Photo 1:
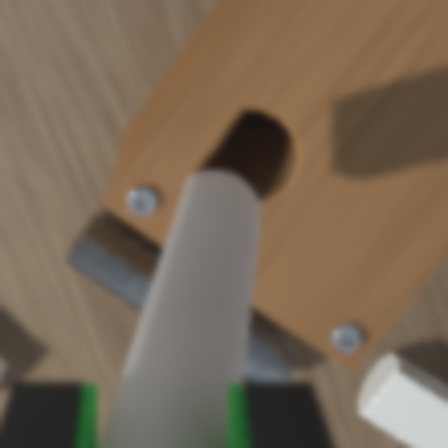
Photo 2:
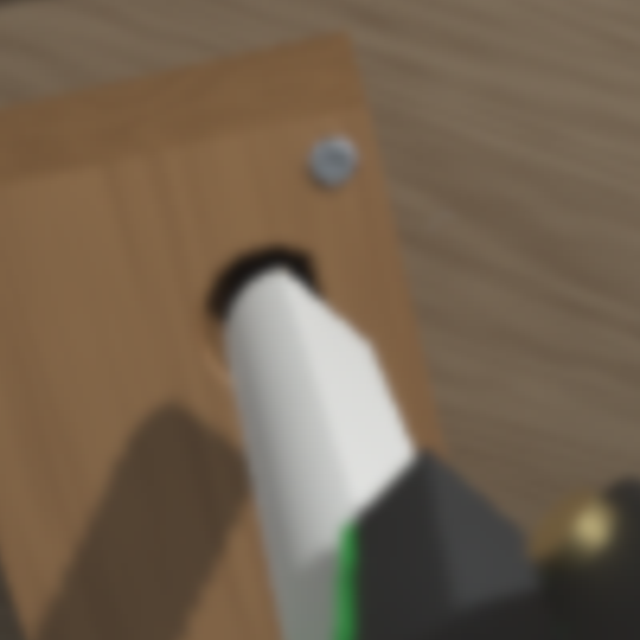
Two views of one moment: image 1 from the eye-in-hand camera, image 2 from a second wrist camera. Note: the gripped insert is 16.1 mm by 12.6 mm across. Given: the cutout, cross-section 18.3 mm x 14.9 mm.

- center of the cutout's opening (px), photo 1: [248, 157]
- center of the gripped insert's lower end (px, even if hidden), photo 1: [214, 215]
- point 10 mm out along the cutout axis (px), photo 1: [248, 174]
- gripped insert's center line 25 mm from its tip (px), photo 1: [202, 267]
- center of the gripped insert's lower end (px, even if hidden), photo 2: [297, 336]
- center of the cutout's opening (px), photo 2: [276, 323]
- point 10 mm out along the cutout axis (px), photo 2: [277, 349]
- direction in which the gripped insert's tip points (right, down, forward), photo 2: [-0.16, -0.38, 0.91]
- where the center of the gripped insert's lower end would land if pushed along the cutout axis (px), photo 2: [292, 275]
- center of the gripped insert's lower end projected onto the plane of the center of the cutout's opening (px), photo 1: [216, 170]

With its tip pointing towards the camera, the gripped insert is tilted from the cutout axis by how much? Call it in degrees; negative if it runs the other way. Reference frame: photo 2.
-1

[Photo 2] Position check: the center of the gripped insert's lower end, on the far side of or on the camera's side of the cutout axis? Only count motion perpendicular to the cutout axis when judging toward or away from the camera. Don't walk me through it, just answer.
camera's side

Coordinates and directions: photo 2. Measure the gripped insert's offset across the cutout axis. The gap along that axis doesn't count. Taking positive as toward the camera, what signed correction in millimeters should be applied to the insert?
-6.0 mm

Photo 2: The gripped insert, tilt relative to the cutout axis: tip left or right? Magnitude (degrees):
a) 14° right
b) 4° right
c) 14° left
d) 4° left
d

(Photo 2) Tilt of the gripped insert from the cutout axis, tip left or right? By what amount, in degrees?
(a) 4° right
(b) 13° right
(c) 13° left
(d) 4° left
d

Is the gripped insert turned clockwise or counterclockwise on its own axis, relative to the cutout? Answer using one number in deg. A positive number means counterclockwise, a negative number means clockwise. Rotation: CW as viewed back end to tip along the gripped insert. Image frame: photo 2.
34

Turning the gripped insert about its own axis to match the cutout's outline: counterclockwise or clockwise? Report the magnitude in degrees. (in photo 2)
34° clockwise

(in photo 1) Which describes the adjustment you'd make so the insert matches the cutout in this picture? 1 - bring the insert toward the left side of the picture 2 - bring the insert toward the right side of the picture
2

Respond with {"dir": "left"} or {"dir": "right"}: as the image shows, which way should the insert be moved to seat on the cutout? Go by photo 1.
{"dir": "right"}
